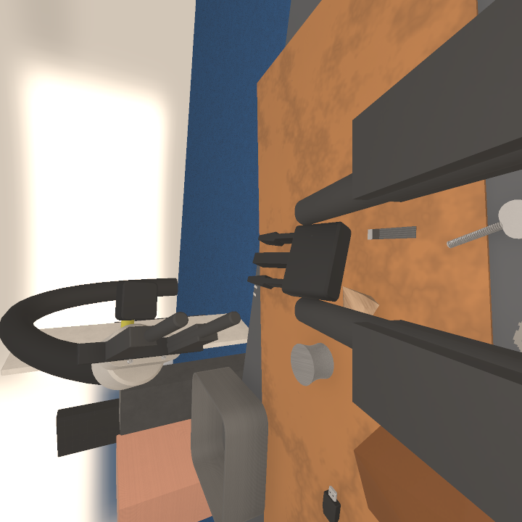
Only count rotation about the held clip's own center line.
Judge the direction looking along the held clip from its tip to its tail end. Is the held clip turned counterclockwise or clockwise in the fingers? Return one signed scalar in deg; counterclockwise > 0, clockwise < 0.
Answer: 19
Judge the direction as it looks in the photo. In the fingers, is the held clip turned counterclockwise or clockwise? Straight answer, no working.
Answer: Clockwise
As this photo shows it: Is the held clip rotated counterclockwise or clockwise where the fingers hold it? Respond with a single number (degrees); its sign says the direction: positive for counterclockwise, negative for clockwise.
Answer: -19
